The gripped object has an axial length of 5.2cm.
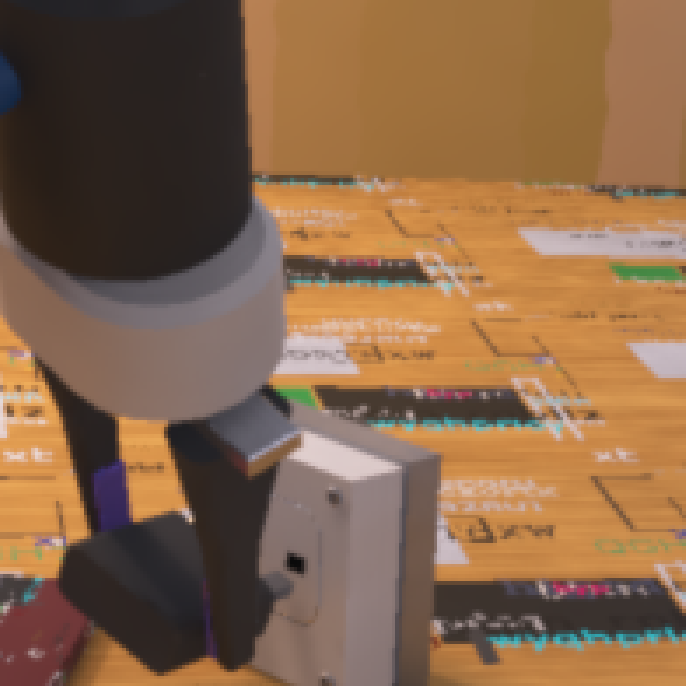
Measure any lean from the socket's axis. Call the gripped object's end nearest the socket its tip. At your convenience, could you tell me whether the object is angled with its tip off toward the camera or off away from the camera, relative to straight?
Away
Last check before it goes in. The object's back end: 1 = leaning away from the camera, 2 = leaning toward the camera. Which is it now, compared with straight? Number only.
2
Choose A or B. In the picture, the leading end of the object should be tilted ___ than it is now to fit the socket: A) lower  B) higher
A
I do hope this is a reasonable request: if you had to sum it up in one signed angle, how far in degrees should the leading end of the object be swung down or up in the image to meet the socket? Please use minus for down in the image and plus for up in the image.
-3°
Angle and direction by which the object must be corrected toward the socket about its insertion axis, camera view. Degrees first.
20° counterclockwise
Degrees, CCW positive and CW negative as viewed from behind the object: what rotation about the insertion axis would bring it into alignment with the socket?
20°
